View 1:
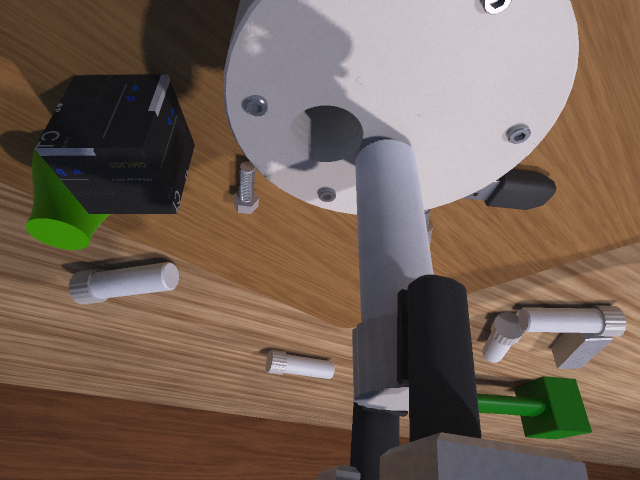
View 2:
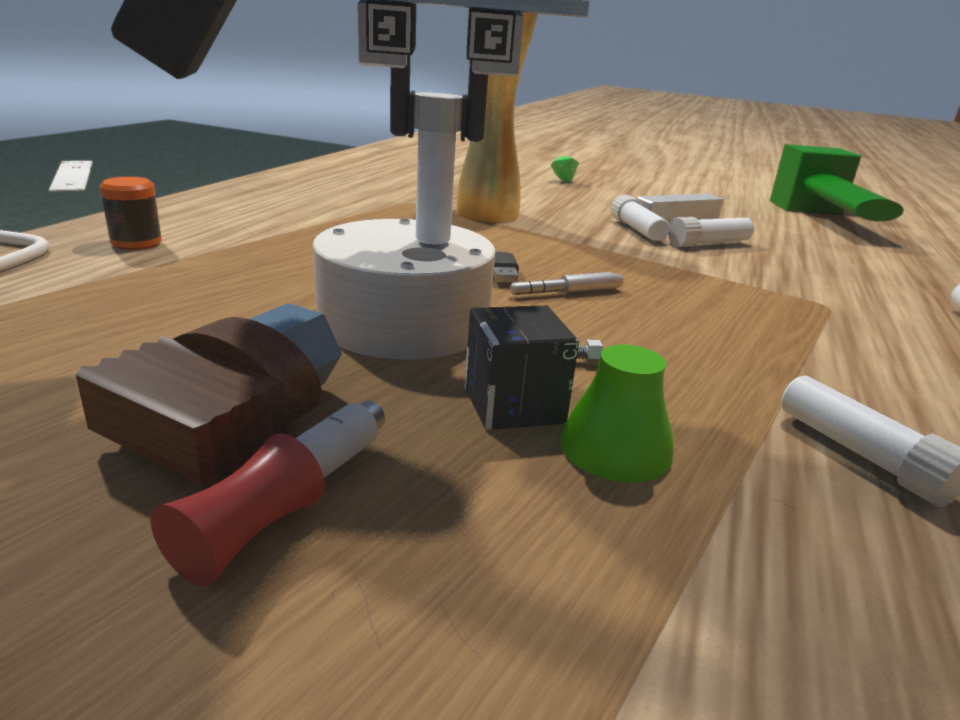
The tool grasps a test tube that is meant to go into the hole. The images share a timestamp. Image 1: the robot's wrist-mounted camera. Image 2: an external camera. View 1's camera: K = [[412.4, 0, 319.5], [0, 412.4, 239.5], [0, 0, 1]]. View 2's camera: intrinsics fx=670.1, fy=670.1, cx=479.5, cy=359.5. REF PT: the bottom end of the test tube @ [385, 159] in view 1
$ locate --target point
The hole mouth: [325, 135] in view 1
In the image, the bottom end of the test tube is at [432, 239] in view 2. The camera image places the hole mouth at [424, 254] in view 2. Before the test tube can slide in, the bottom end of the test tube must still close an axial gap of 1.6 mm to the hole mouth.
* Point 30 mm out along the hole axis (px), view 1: [324, 237]
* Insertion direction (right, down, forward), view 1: [0.02, -0.84, 0.54]
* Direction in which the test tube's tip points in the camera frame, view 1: [0.02, -0.84, 0.54]
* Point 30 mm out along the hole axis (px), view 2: [426, 181]
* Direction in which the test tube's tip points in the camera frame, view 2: [-0.07, 0.89, 0.45]
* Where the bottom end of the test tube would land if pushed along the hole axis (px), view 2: [432, 243]
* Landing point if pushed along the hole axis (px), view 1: [384, 155]

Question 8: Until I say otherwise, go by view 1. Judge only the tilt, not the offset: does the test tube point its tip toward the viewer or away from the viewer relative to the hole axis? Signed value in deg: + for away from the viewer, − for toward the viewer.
0

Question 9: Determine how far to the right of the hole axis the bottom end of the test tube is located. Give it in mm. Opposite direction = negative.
14.6

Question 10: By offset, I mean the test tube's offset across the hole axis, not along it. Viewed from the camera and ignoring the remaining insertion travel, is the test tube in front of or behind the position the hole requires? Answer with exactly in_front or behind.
behind

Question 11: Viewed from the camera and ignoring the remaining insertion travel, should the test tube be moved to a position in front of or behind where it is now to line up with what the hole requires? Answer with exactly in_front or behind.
in_front

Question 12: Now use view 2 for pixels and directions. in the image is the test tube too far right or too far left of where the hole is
too far right
